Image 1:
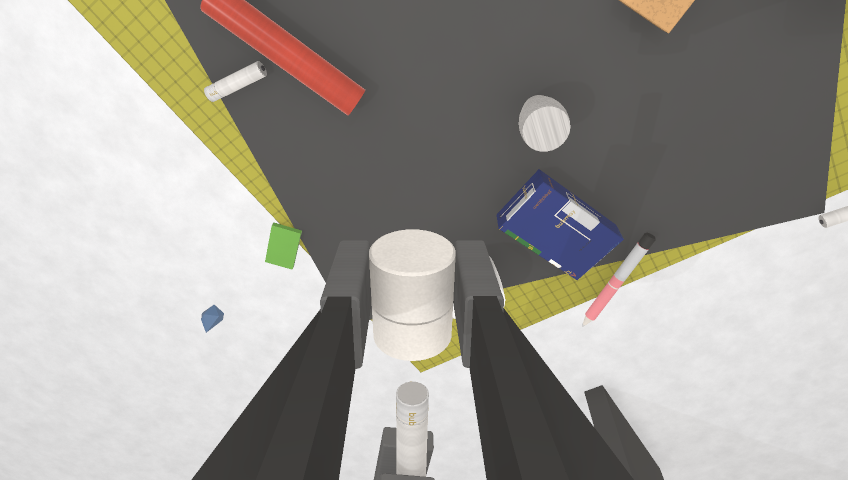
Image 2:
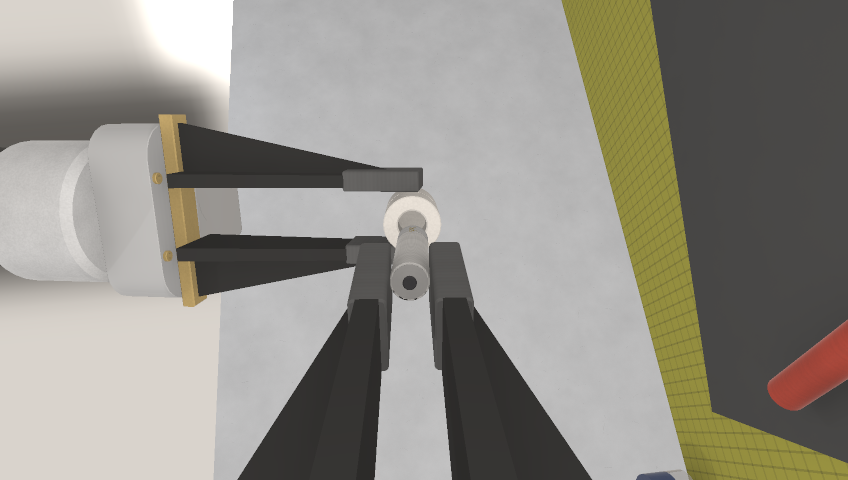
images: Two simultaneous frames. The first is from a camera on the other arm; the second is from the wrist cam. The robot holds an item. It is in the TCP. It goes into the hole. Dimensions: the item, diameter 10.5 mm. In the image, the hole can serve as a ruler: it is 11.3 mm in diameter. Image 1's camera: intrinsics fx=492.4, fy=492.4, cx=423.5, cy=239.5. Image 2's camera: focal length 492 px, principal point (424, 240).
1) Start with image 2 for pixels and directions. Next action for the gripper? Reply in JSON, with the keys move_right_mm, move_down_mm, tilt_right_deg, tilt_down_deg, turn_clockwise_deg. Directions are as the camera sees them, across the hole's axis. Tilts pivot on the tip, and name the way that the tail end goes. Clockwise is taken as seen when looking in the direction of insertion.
{"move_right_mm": 0.0, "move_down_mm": -0.1, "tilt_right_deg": 2, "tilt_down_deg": -1, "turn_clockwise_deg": 0}
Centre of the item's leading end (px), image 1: (412, 392)
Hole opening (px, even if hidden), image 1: (412, 333)
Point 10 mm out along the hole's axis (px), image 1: (412, 358)
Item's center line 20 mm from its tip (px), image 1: (411, 435)
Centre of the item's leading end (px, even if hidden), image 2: (412, 240)
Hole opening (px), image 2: (412, 225)
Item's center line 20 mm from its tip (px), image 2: (411, 256)
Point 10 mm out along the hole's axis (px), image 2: (412, 230)
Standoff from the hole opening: 24.5 mm
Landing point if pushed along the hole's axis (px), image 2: (412, 225)
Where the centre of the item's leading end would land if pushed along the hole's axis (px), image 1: (412, 333)
